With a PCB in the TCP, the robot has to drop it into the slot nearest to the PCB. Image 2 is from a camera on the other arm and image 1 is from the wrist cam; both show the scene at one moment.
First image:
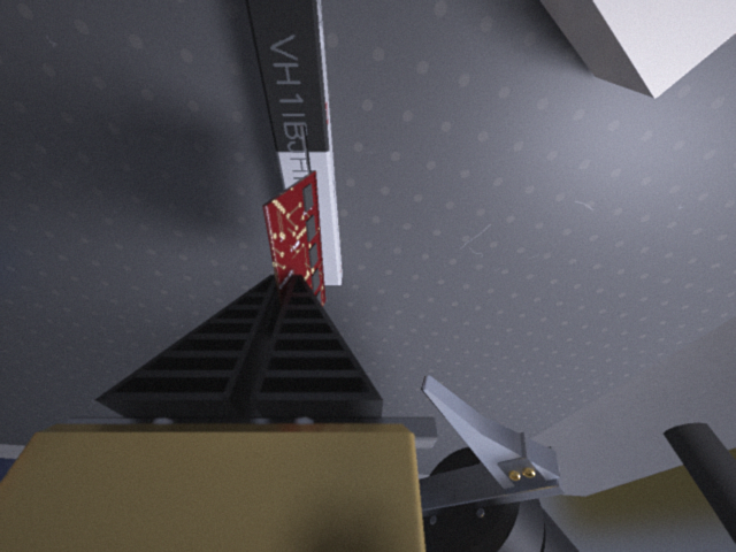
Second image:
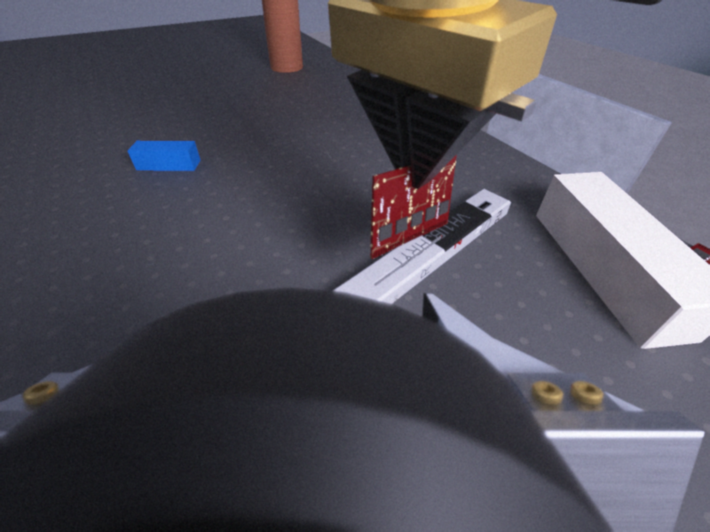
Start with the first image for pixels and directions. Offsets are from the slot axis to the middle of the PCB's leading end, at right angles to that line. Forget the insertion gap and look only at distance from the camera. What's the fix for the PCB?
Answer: Move it toward the camera.

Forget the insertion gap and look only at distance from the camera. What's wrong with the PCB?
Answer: Too far from the camera.

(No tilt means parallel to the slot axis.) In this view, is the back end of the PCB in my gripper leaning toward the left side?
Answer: Yes

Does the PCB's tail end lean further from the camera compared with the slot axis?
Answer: No

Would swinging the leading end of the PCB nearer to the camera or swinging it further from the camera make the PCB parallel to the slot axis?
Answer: Nearer
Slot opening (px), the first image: [312, 196]
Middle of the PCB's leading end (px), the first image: [320, 243]
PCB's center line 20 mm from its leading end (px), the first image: [306, 262]
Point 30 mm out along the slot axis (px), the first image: [303, 226]
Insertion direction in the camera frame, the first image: [0.00, -0.68, 0.73]
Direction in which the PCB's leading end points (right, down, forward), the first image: [0.20, -0.53, 0.83]
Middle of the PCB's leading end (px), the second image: [412, 239]
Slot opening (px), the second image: [411, 258]
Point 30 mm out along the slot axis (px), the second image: [416, 224]
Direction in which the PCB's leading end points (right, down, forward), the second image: [0.00, 0.87, 0.49]
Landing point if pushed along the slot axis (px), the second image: [407, 271]
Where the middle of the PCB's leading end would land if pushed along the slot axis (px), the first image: [326, 214]

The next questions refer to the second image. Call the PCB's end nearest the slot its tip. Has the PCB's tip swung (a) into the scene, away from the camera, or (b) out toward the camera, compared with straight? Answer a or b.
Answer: b

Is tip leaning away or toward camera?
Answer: toward
